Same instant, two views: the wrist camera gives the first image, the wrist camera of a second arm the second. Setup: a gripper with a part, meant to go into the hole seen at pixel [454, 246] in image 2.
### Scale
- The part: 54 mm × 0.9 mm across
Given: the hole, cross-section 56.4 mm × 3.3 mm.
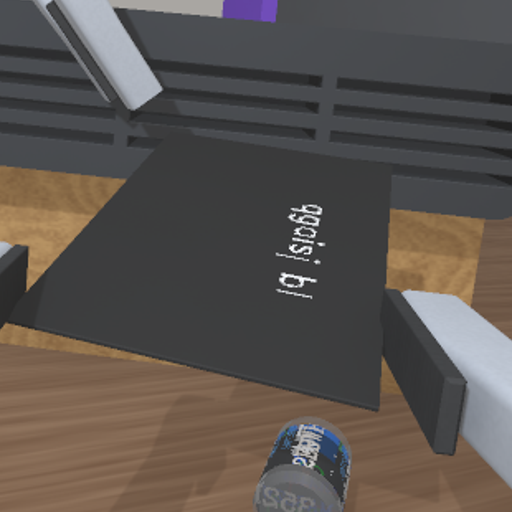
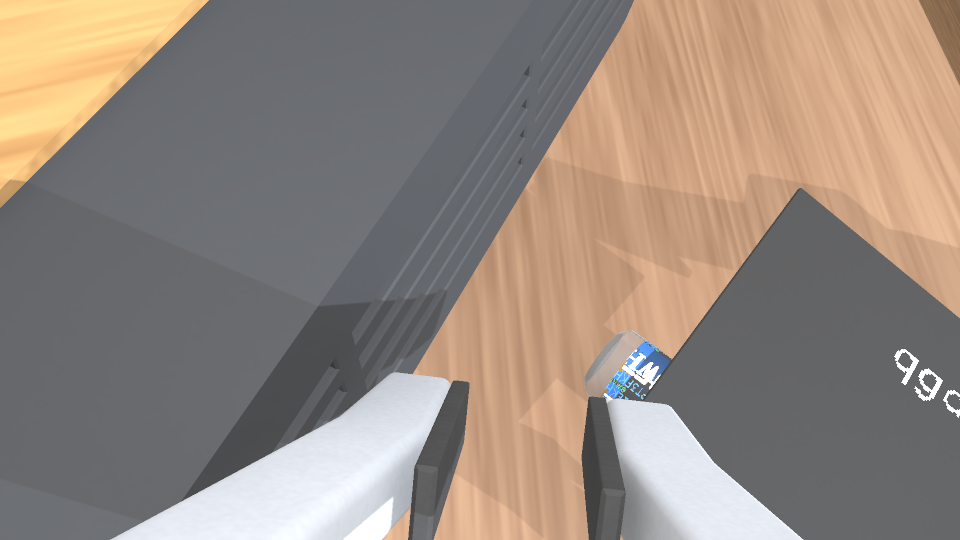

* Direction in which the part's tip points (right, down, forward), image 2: [-0.75, -0.65, 0.09]
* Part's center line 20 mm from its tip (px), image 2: x=820, y=368
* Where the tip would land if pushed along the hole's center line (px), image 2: x=490, y=189
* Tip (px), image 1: x=277, y=148
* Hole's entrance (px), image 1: x=221, y=125
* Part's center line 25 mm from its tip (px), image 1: x=258, y=189
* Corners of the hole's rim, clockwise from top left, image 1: x=130, y=110, x=315, y=129, x=314, y=140, x=129, y=121
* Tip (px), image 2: x=725, y=287
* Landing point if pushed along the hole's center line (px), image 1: x=266, y=132
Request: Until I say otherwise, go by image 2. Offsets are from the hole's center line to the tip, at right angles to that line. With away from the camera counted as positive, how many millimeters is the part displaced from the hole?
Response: 7.7 mm
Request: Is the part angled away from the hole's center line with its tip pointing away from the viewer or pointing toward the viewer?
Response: Toward
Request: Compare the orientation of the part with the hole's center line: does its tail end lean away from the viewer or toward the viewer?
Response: Away
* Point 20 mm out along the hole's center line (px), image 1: x=221, y=131
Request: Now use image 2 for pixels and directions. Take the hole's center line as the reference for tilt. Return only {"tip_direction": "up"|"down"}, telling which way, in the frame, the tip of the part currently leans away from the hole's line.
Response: {"tip_direction": "up"}
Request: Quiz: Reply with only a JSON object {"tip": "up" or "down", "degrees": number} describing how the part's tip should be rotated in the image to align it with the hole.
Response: {"tip": "down", "degrees": 18}
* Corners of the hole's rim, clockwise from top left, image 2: x=526, y=126, x=525, y=138, x=368, y=387, x=366, y=379
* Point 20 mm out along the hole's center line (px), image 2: x=562, y=293
